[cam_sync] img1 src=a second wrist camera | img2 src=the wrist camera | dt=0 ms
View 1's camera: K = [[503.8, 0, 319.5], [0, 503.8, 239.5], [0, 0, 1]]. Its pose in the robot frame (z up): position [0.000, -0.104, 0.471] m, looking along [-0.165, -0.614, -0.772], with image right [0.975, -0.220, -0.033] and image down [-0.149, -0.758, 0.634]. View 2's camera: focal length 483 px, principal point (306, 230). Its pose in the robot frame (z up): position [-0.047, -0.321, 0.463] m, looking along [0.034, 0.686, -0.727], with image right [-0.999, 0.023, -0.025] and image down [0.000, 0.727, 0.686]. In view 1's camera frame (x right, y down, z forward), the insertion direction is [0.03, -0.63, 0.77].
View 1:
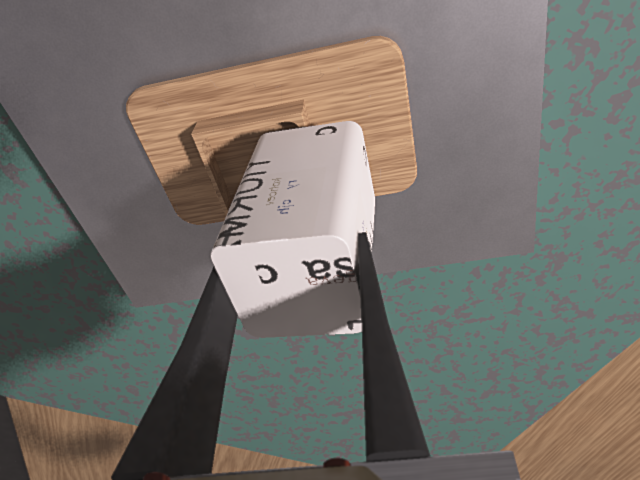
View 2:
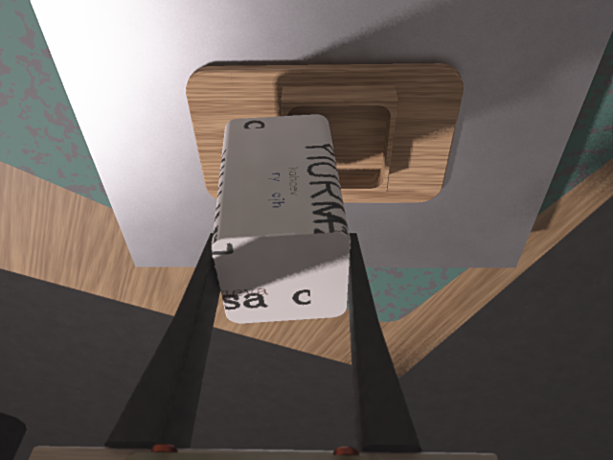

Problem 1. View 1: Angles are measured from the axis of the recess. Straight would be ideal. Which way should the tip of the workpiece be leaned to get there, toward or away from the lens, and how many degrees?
Away from the lens, 2°
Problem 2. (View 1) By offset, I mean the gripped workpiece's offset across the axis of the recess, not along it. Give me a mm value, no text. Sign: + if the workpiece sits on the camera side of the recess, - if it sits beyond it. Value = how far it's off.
9.0
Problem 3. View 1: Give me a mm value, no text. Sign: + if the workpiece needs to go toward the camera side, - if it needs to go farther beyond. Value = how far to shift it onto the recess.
-9.0
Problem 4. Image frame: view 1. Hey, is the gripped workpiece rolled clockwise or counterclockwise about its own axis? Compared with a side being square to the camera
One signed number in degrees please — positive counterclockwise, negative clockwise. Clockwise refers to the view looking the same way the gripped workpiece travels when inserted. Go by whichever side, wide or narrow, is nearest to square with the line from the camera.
24
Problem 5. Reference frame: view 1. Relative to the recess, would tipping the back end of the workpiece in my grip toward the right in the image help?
Yes
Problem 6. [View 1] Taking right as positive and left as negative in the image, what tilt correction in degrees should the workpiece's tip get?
-5°
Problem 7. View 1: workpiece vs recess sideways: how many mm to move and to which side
22.3 mm, left
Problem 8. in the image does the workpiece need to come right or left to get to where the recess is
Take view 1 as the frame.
left
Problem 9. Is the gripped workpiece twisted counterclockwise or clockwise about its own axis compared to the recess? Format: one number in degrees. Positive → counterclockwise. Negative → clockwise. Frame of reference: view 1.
0
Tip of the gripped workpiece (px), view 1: (318, 172)
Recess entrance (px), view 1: (262, 173)
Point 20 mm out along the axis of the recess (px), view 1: (256, 201)
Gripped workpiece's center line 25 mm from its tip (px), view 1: (309, 210)
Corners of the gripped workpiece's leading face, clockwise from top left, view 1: (255, 134), (360, 118), (376, 207), (283, 217)
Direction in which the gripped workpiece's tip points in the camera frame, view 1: [0.12, -0.64, 0.75]
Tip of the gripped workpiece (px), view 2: (279, 160)
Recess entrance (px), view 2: (337, 150)
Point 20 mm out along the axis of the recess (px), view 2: (339, 179)
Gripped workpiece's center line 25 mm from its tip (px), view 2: (281, 199)
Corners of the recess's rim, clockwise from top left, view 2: (286, 106), (392, 105), (383, 188), (291, 188)
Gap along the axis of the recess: 7.1 mm
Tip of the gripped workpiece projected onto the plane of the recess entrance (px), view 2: (280, 150)
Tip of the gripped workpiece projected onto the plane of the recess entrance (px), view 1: (319, 163)
